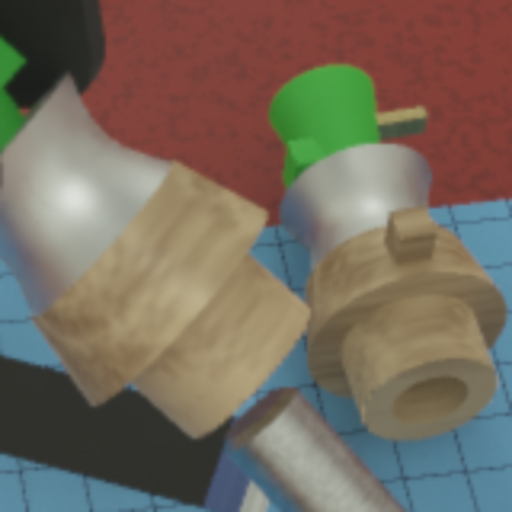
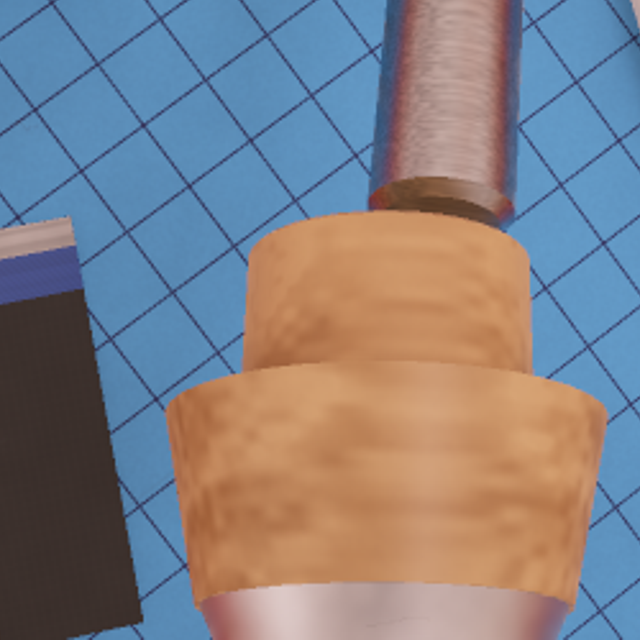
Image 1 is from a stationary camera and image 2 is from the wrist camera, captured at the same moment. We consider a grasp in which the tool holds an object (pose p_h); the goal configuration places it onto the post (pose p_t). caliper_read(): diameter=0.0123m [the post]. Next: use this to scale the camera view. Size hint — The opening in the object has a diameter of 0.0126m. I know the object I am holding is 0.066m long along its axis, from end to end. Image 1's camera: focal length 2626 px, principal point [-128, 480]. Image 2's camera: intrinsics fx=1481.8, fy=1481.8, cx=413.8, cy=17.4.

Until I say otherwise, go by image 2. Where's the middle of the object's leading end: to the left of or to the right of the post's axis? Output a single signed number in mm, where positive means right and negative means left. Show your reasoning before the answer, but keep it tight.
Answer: Leading end at [389, 260], post at [440, 223]
Gap along the axis ≈ 3.6 mm
Pushed straight on, it lands at [392, 219]
Its miss has a component of 47.7 px left
Scale that way ≈ 12.23 px/mm
Offset = 47.7 / 12.23 = 3.9 mm
Answer: -3.9
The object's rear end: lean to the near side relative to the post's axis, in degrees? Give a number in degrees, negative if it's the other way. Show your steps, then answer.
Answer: Leading end at [389, 260]
20 mm back along its center line: [385, 518]
If it were straight, that would be at [367, 513]
The difference has a component of 5.9 px to the far side
At about 3.67 px/mm, that's 5.9 / 3.67 = 1.6 mm
Its rear end leans asin(1.6 / 20) = 5° that way, so its leading end points to the near side
Answer: -5
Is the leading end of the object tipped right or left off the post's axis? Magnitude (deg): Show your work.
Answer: Leading end at [389, 260]
20 mm back along its center line: [385, 518]
If it were straight, that would be at [367, 513]
The difference has a component of 18.6 px right
At about 13.62 px/mm, that's 18.6 / 13.62 = 1.4 mm
Its rear end leans asin(1.4 / 20) = 4° that way, so its leading end points left
Answer: left, 4 deg
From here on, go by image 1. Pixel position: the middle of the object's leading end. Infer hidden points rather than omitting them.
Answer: [251, 374]
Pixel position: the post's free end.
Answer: [254, 413]
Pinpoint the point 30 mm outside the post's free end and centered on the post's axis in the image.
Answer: [99, 242]
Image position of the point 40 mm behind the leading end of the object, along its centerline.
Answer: [21, 168]
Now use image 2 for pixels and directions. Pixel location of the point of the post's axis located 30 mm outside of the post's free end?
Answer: [414, 609]
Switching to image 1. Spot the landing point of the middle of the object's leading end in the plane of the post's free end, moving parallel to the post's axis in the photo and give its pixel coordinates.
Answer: [270, 394]
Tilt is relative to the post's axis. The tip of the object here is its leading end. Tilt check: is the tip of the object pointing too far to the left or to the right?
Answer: right
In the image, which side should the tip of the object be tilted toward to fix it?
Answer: Left
